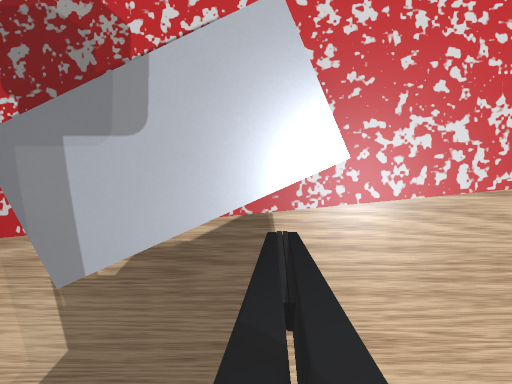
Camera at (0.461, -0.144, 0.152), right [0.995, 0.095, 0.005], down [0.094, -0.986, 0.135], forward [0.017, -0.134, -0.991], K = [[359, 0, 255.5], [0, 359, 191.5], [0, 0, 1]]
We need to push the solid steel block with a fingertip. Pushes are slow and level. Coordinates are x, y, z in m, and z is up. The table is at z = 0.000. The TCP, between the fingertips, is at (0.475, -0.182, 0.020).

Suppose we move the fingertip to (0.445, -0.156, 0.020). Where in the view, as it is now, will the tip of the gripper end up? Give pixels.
(208, 169)

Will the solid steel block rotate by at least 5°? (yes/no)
no
